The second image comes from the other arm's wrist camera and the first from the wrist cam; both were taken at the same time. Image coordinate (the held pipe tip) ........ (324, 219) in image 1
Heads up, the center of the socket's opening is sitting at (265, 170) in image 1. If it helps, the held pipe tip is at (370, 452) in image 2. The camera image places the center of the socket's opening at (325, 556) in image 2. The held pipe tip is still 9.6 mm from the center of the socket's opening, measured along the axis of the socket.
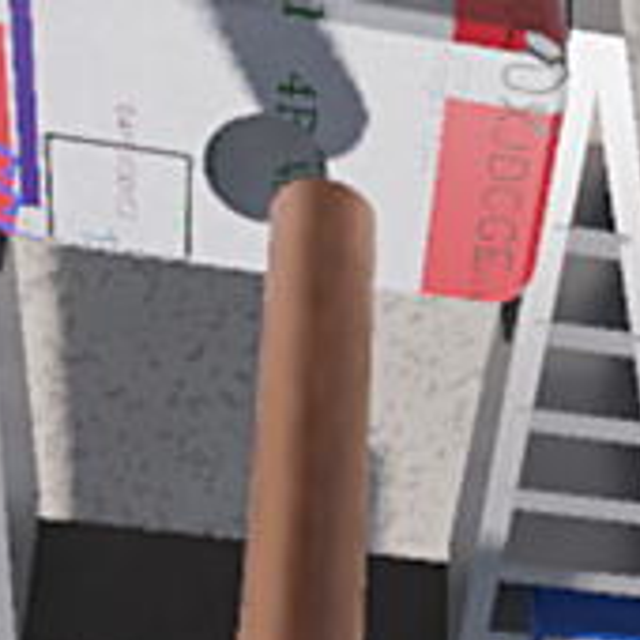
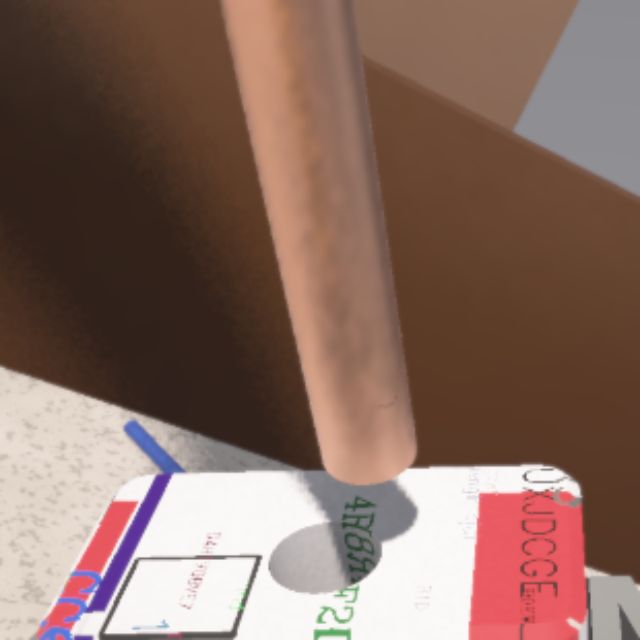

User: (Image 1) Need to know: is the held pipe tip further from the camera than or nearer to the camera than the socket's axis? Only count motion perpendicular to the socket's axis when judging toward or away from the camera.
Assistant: nearer
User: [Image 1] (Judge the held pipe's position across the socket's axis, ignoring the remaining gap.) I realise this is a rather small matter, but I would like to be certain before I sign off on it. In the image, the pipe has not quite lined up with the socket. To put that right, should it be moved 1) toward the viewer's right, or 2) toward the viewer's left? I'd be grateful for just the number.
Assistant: 2
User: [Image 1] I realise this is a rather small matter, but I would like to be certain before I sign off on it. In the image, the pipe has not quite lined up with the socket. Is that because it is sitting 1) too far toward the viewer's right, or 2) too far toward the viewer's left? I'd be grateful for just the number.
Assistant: 1
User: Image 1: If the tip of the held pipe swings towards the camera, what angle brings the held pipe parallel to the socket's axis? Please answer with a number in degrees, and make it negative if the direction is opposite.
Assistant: -7
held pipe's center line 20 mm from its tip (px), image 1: (313, 410)
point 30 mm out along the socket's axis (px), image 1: (247, 409)
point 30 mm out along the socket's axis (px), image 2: (270, 255)
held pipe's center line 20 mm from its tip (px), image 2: (334, 259)
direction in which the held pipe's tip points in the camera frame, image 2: [0.01, 0.75, 0.67]
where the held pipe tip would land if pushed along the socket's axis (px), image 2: (382, 535)
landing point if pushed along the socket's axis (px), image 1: (327, 149)
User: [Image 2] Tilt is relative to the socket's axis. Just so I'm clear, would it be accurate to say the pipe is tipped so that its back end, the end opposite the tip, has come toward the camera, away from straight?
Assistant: Yes
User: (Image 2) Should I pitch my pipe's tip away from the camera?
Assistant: No.
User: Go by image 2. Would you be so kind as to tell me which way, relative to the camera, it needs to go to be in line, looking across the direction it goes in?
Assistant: Toward the camera
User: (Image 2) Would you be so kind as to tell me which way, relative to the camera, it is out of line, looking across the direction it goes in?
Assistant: Away from the camera
